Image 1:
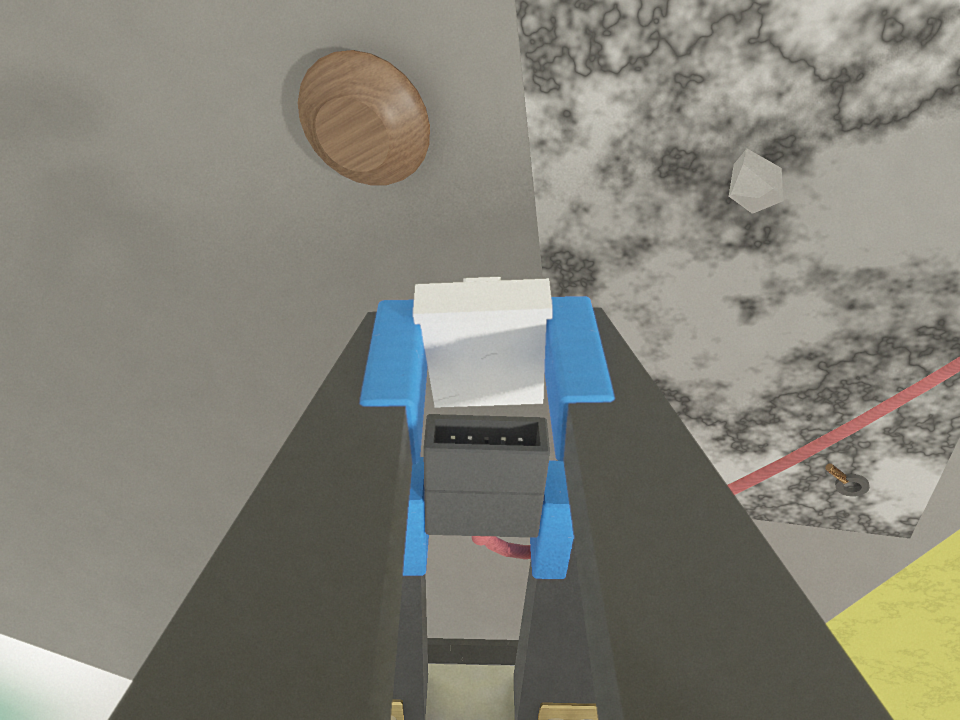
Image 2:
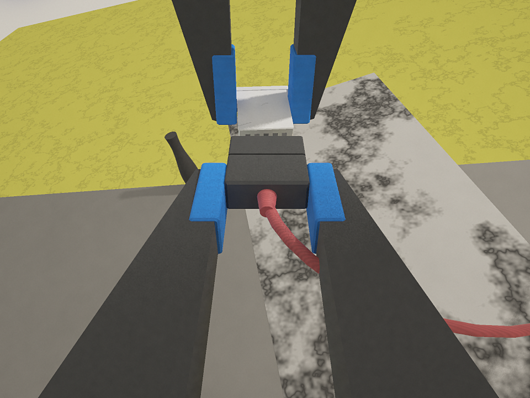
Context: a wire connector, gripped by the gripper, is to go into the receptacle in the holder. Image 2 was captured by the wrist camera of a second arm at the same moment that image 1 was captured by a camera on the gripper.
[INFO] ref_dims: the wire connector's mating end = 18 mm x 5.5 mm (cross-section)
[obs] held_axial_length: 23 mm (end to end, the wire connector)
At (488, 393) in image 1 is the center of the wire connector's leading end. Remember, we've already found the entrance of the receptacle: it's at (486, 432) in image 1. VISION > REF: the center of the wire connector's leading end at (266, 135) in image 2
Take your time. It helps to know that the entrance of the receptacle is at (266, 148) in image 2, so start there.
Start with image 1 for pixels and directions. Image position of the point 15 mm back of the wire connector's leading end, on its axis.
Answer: (484, 334)
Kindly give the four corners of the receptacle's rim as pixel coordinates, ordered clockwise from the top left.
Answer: (435, 418), (538, 421), (540, 446), (433, 443)
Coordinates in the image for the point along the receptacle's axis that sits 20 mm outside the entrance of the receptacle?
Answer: (492, 341)
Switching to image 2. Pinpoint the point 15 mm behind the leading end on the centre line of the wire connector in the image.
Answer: (262, 107)
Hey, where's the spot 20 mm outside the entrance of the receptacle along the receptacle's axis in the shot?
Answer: (266, 118)
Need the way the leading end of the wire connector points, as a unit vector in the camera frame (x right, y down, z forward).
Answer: [0.08, 0.77, -0.63]
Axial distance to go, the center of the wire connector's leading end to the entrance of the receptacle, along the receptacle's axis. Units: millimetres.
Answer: 9 mm
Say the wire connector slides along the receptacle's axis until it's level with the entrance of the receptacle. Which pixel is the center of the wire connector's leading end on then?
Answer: (266, 149)
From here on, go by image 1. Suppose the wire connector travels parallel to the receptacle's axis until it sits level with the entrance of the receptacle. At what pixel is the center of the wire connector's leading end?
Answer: (486, 430)
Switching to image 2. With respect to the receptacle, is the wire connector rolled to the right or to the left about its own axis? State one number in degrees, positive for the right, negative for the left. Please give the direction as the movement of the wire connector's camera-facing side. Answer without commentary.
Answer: 1
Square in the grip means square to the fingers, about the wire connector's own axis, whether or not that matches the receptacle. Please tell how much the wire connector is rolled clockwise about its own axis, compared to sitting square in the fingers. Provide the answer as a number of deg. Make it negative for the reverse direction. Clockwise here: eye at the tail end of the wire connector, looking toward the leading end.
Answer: 0
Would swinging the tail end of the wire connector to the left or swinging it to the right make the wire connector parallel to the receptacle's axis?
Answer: Right
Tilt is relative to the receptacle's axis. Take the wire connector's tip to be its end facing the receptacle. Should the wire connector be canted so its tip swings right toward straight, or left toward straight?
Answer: Left
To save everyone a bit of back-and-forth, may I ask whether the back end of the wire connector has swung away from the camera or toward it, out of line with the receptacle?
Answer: Toward
